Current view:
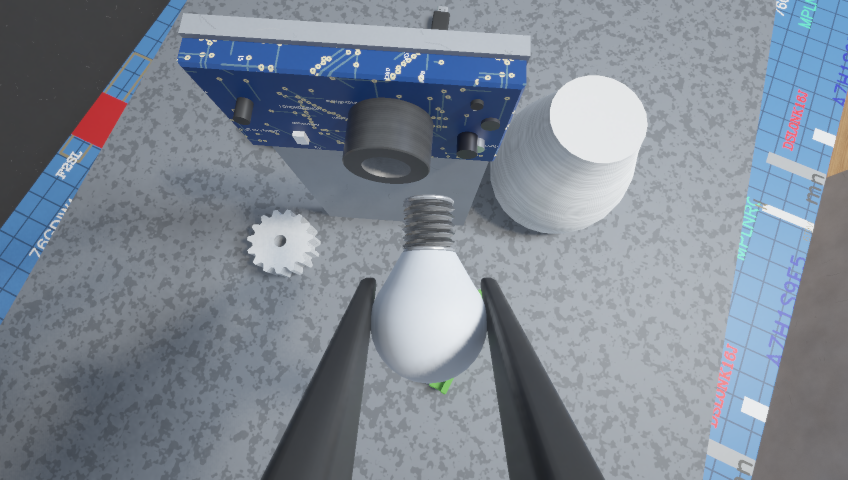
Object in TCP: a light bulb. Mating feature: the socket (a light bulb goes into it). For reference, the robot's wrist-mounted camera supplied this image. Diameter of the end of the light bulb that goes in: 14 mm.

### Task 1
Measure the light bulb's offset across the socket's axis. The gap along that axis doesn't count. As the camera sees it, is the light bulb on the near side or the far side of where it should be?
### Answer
the near side
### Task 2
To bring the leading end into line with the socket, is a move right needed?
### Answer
no
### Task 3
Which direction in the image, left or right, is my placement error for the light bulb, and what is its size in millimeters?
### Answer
Right, 12.6 mm
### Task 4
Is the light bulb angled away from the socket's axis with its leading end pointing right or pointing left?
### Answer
left
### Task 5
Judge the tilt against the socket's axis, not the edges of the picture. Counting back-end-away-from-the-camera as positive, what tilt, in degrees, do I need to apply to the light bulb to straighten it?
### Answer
-4 degrees
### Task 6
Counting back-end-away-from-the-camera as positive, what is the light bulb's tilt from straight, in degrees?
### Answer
4 degrees
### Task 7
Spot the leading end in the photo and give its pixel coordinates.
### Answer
(428, 200)
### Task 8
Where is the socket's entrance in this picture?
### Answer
(386, 168)
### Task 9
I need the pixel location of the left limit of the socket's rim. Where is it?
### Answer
(361, 165)
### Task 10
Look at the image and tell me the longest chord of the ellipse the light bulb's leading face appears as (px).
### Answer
51 px
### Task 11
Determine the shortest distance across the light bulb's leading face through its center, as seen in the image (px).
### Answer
12 px
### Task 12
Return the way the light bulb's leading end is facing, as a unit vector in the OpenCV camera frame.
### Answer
[0.00, -0.99, 0.14]
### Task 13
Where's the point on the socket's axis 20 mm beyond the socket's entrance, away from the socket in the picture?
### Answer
(379, 232)
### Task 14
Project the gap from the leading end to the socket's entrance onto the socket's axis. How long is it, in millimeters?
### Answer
12.8 mm
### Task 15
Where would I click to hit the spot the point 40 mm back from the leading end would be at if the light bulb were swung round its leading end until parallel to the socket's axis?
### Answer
(416, 357)
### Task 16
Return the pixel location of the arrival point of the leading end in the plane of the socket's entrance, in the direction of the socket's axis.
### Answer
(431, 156)
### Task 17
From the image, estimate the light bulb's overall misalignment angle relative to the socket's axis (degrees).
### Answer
6°
